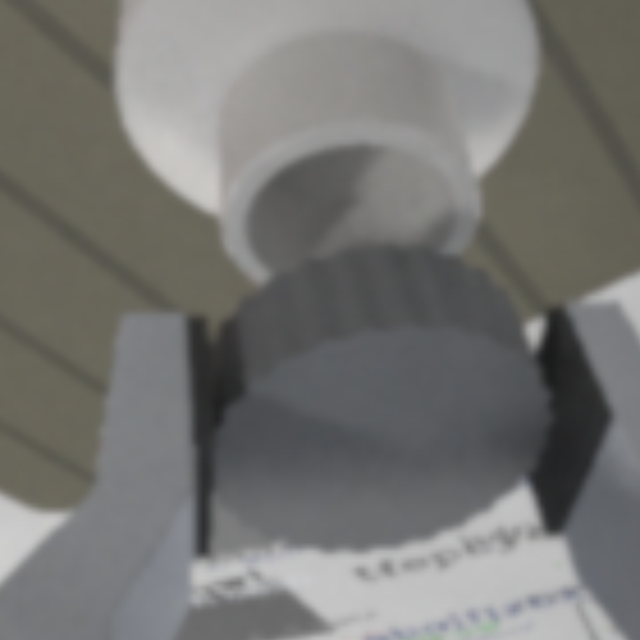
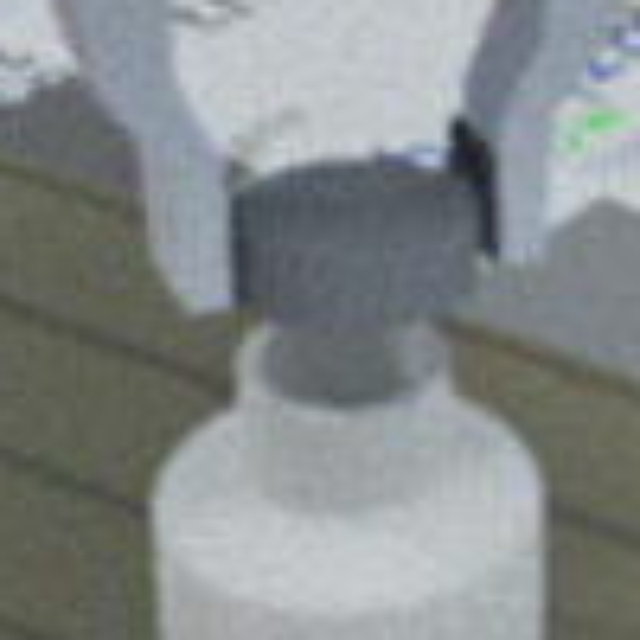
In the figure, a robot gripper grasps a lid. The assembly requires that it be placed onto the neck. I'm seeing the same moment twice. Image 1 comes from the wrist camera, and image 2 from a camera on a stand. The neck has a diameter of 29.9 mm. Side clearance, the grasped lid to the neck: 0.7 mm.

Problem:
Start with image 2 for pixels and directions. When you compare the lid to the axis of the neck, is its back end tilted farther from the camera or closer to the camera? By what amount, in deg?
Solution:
farther, 9.6°
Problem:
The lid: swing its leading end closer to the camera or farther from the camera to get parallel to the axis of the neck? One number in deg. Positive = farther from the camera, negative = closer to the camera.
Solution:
9.6
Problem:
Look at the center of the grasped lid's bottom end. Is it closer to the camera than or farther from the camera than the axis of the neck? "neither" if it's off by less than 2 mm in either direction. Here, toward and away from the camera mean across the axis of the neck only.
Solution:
closer
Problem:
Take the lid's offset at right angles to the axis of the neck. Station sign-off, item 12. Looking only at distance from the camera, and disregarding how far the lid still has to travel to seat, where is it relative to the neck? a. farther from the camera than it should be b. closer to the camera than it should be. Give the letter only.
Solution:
b
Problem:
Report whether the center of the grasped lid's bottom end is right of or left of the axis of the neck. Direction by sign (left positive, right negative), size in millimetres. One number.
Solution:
-1.8
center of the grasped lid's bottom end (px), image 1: (365, 371)
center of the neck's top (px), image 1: (352, 224)
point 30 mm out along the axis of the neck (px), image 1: (381, 452)
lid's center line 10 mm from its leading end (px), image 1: (380, 442)
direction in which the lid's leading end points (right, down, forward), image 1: [0.01, -0.63, 0.77]
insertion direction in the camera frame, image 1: [0.05, -0.75, 0.66]
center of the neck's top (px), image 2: (343, 357)
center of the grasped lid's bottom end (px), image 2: (354, 280)
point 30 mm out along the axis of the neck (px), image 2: (338, 181)
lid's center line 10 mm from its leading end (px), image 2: (352, 215)
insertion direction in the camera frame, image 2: [-0.04, 0.87, 0.49]
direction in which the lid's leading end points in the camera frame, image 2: [-0.02, 0.94, 0.34]
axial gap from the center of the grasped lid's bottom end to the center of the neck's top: 16.7 mm
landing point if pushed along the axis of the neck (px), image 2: (357, 377)
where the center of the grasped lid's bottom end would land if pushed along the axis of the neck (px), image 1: (350, 255)
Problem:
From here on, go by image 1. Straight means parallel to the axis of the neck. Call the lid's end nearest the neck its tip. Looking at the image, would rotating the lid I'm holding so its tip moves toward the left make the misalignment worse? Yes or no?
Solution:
Yes
